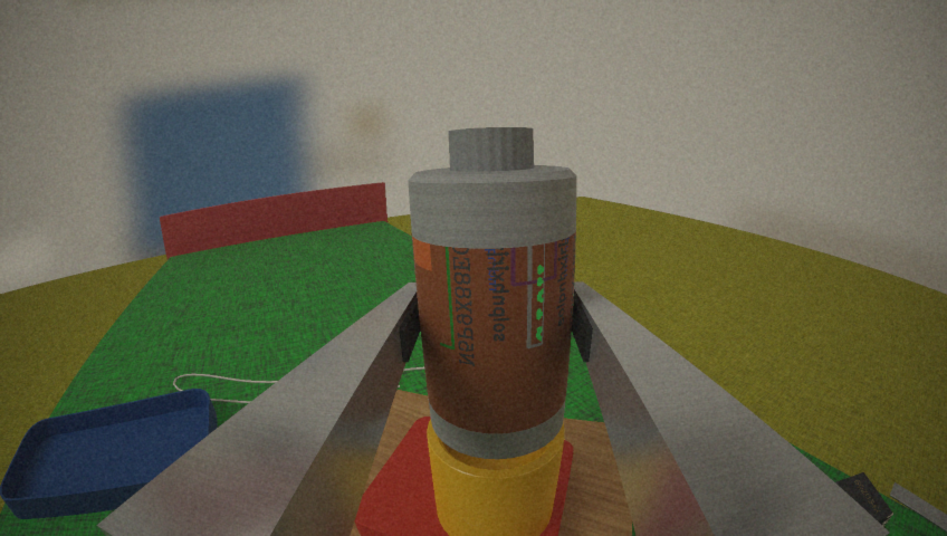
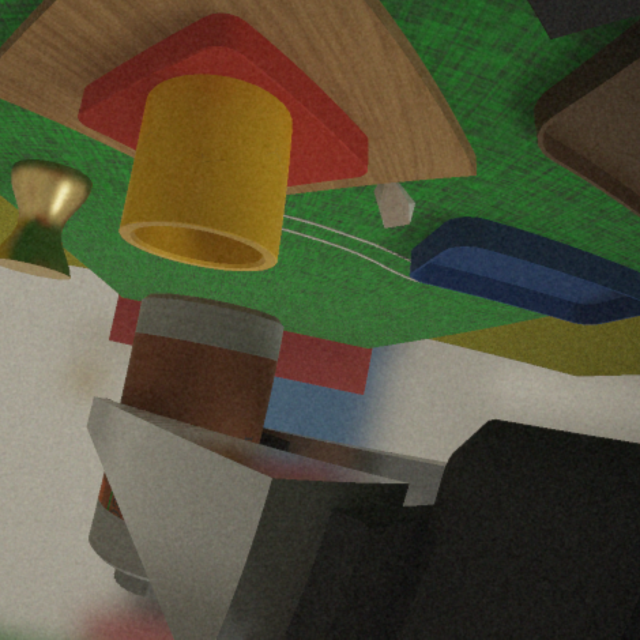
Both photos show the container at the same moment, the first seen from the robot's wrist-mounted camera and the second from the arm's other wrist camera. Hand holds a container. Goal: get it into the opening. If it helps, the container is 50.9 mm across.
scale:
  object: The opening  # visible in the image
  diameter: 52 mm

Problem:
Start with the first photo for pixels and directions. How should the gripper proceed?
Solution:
Shift the container 0.5 mm left and 21.5 mm away from the camera. Then slide it straight in.

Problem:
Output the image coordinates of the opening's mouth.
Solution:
[496, 427]

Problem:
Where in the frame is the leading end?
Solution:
[497, 416]

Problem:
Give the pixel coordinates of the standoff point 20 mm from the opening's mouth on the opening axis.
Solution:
[496, 393]

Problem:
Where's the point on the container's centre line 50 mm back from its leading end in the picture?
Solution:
[495, 297]

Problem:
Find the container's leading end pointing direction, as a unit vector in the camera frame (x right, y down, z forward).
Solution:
[0.04, 0.95, 0.31]

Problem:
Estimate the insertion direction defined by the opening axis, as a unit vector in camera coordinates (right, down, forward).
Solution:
[0.03, 0.95, 0.32]

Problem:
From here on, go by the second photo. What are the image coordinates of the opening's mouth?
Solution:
[197, 249]

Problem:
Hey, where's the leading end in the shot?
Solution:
[213, 308]

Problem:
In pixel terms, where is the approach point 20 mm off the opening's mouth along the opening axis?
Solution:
[188, 298]

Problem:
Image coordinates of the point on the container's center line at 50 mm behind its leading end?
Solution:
[183, 448]

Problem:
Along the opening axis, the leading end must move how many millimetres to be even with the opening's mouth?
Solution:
24.5 mm

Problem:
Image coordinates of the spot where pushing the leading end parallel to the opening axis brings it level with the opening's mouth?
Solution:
[226, 241]

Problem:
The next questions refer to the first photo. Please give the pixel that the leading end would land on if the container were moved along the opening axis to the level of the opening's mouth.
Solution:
[496, 460]

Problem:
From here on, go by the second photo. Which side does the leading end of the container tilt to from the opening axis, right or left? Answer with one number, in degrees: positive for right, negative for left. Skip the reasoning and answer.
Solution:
-1
